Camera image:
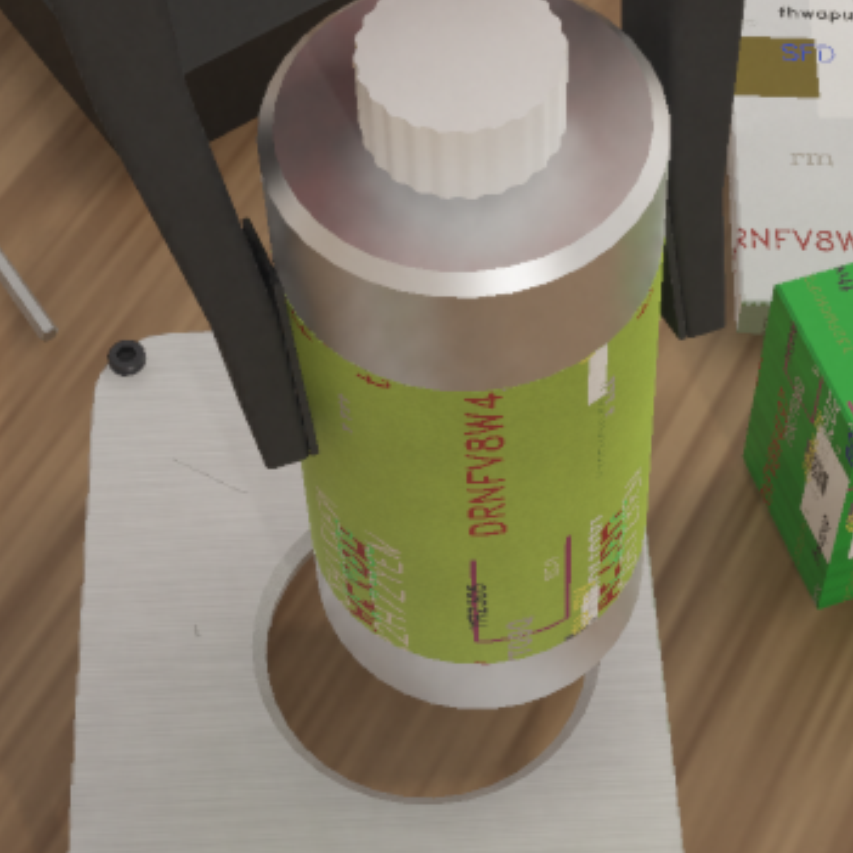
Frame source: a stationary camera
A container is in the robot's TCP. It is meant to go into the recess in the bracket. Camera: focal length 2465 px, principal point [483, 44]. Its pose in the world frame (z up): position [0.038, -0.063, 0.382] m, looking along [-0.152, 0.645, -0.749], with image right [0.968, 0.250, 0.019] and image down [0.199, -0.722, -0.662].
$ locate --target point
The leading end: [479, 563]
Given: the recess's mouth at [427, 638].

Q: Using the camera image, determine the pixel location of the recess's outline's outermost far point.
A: [430, 498]
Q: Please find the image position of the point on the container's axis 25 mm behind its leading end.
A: [476, 476]
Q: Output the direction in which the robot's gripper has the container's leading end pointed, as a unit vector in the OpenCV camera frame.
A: [0.02, 0.65, 0.76]
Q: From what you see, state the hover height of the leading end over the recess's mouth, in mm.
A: 16.5
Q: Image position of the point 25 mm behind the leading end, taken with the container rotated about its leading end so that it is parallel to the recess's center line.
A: [483, 474]
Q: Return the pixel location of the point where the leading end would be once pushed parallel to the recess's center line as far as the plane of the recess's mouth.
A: [478, 617]
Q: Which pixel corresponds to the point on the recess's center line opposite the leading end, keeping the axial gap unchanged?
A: [427, 584]
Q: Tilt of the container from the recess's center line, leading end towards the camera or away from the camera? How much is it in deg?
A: 1 degree away
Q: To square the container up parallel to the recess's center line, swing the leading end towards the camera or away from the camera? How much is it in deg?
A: 1 degree towards
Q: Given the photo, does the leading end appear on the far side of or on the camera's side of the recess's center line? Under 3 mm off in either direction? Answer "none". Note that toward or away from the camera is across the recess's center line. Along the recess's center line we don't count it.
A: far side
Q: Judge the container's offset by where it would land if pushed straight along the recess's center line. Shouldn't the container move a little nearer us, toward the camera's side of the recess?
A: Yes
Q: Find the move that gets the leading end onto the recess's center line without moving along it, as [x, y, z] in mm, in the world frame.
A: [-6.6, -5.5, 0.0]
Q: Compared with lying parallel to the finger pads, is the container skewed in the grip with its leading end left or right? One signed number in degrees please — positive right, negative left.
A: 0
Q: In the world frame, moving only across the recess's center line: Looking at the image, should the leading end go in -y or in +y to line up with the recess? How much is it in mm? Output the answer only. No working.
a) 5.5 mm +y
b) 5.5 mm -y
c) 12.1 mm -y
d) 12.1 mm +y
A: b
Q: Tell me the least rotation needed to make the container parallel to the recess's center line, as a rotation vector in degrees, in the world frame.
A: [-1, 2, 0]
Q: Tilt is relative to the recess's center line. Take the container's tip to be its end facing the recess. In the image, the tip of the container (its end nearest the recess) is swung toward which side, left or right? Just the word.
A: right
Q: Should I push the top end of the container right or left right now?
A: Right
